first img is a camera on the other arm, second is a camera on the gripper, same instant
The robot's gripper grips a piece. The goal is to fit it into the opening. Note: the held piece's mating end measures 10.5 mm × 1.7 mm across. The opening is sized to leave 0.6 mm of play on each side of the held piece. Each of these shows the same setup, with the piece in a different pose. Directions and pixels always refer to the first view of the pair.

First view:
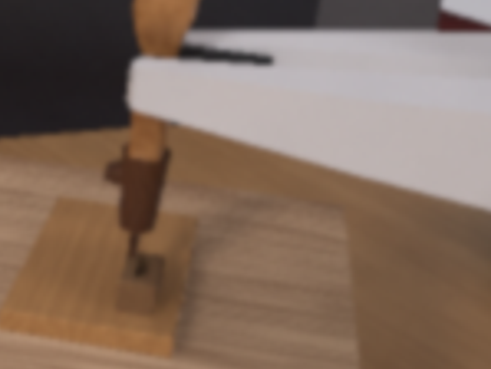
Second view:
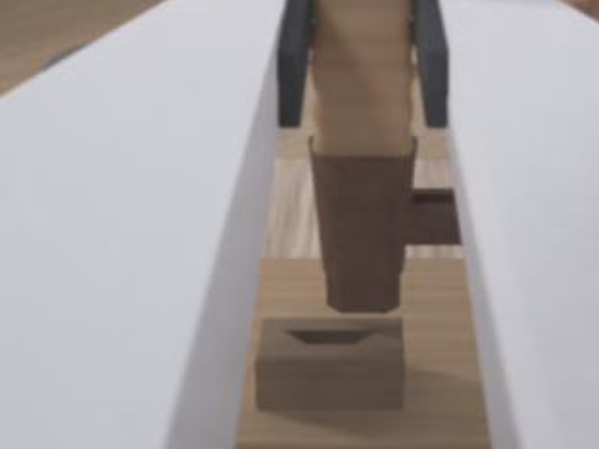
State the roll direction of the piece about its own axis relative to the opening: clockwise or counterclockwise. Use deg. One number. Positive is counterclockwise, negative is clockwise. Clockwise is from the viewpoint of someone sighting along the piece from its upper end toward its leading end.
-1.7

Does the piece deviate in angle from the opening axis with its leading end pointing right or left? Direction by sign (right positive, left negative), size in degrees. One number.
0.0

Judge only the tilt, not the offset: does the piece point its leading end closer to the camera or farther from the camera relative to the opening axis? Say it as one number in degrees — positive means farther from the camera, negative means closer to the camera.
0.0

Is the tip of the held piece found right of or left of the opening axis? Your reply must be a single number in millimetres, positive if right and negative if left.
-2.8
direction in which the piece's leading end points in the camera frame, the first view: [-0.07, 0.90, 0.44]

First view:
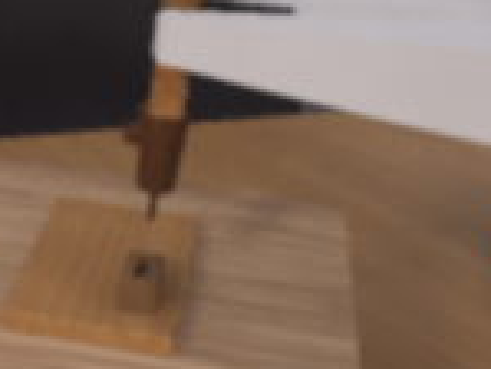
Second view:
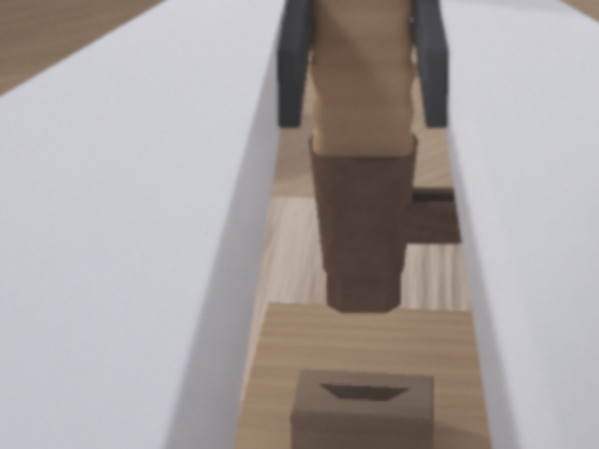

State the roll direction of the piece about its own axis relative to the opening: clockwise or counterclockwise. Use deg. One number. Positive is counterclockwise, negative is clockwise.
4.1

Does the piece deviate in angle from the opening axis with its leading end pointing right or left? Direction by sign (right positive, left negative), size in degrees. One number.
0.0

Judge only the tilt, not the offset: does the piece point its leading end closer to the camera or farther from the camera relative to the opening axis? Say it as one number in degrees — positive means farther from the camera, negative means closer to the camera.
0.1

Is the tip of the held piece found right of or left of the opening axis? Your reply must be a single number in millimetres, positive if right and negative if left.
0.3
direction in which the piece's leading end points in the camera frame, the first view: [-0.07, 0.89, 0.44]

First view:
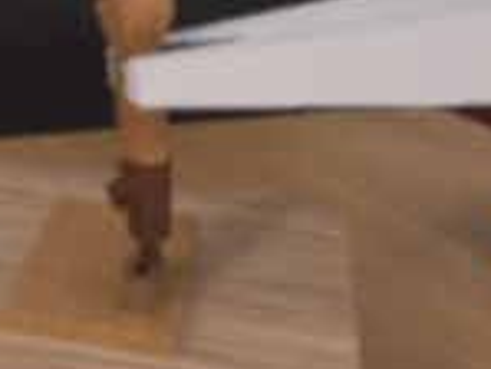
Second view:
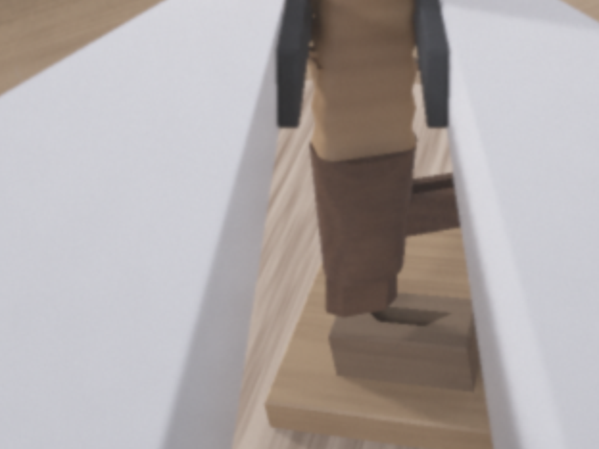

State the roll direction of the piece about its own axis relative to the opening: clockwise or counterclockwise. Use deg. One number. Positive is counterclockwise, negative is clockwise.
33.2

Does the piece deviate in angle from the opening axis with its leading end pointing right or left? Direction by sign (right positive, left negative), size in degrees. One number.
11.4

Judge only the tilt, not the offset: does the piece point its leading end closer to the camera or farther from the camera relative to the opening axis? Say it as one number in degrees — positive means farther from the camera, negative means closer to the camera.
-6.5

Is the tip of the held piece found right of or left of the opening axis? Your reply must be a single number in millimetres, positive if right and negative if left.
2.1
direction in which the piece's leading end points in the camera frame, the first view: [0.10, 0.95, 0.30]

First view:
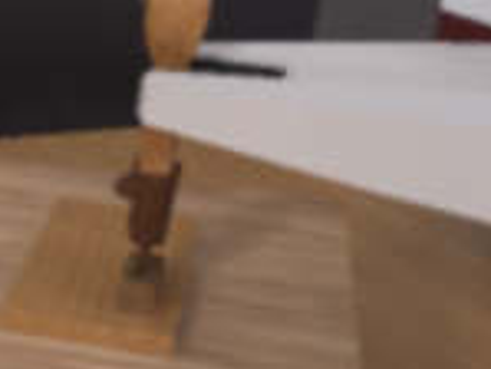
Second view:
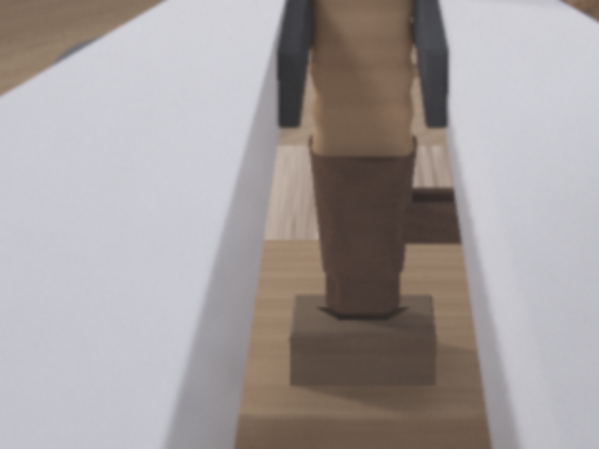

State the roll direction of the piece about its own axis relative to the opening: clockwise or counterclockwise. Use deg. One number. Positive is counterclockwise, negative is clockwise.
0.0

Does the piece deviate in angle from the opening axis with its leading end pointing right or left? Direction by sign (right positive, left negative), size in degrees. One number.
0.0

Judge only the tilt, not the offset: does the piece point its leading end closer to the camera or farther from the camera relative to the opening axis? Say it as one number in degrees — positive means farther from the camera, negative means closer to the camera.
0.0

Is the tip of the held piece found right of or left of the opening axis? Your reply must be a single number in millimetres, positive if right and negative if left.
0.0
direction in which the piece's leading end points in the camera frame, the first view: [-0.07, 0.90, 0.44]

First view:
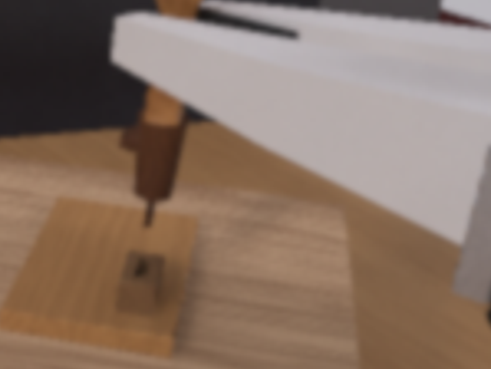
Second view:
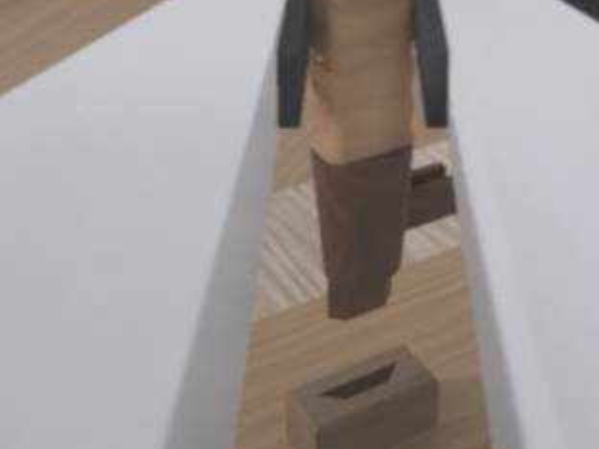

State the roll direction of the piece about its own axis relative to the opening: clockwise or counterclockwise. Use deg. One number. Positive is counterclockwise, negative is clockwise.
0.0

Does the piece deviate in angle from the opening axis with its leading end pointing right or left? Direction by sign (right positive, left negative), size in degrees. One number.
0.0

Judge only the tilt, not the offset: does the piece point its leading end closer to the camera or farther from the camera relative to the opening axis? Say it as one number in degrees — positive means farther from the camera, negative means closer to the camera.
0.1

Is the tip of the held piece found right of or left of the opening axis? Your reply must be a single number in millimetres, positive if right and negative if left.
0.0
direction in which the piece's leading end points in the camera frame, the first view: [-0.07, 0.90, 0.44]
